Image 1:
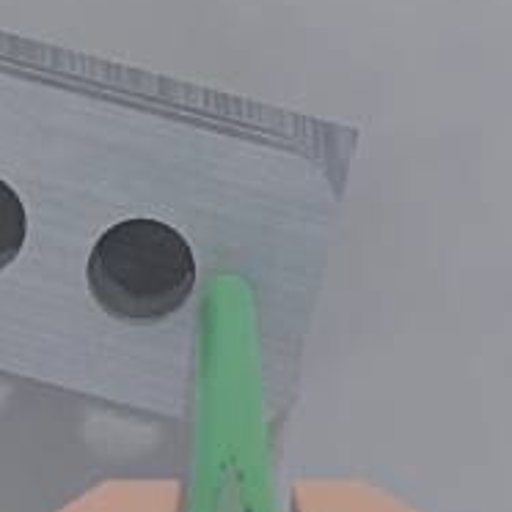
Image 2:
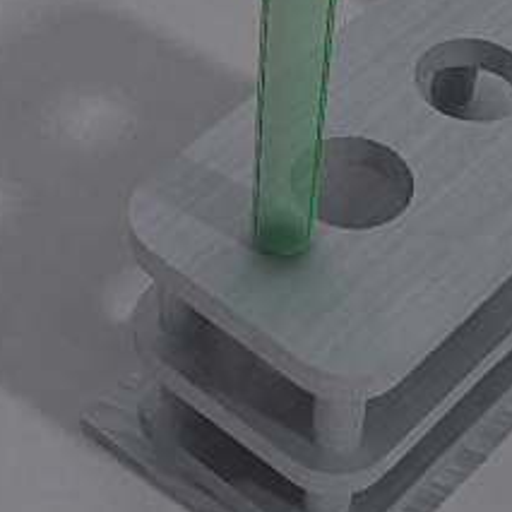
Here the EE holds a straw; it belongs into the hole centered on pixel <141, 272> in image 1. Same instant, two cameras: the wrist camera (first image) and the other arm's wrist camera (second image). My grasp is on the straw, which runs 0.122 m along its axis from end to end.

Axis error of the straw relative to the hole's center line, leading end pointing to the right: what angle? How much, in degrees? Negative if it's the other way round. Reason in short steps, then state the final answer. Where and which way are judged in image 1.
Leading end at [226, 300]
50 mm back along its center line: [228, 401]
If it were straight, that would be at [228, 401]
The difference has a component of 0.0 px to the left
At about 11.57 px/mm, that's 0.0 / 11.57 = 0.0 mm
Its back end leans asin(0.0 / 50) = 0° that way
=> 0
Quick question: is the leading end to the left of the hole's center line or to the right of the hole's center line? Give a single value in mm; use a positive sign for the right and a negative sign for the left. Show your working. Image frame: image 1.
Leading end at [226, 300], hole at [141, 272]
Gap along the axis ≈ 0.9 mm
Pushed straight in, it lands at [226, 298]
Its miss has a component of 84.8 px to the right
Scale that way ≈ 8.87 px/mm
Offset = 84.8 / 8.87 = 9.6 mm
=> 9.6
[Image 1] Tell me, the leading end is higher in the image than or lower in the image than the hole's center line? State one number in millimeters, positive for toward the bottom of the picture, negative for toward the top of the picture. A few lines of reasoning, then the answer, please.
Leading end at [226, 300], hole at [141, 272]
Gap along the axis ≈ 0.9 mm
Pushed straight in, it lands at [226, 298]
Its miss has a component of 26.5 px toward the bottom of the picture
Scale that way ≈ 8.82 px/mm
Offset = 26.5 / 8.82 = 3.0 mm
=> 3.0
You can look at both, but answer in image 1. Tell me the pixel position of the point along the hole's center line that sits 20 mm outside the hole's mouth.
[133, 303]
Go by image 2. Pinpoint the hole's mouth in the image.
[351, 181]
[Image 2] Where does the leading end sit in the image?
[282, 230]
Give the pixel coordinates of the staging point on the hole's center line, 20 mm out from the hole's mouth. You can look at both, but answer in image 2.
[370, 25]
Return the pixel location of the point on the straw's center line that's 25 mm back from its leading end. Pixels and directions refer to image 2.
[296, 29]
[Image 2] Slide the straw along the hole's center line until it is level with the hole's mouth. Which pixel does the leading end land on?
[282, 236]
